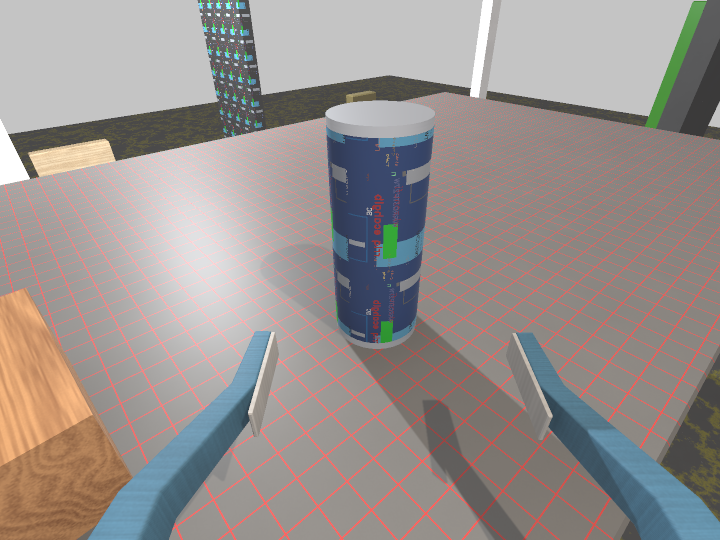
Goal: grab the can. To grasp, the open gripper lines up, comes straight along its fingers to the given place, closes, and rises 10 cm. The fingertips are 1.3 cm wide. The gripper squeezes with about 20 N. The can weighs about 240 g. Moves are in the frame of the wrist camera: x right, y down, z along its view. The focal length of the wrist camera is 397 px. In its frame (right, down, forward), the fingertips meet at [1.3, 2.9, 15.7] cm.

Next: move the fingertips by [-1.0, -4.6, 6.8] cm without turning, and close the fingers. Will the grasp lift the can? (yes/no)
yes

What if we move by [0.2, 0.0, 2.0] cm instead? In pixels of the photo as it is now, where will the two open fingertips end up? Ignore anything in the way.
[291, 334] and [496, 335]

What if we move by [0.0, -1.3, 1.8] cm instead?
[285, 305] and [493, 306]

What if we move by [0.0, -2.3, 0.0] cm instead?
[277, 284] and [508, 285]

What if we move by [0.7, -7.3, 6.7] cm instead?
[314, 191] and [475, 191]
